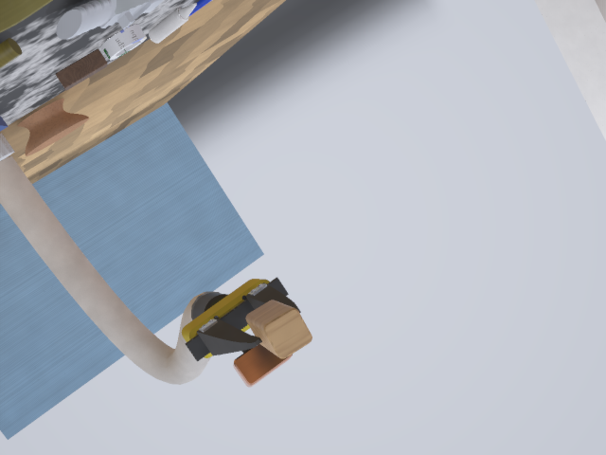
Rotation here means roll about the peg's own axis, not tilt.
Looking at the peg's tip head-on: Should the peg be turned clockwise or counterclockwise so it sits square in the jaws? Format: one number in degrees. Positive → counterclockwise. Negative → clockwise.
4
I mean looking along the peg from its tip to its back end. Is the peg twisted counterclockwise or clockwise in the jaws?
clockwise
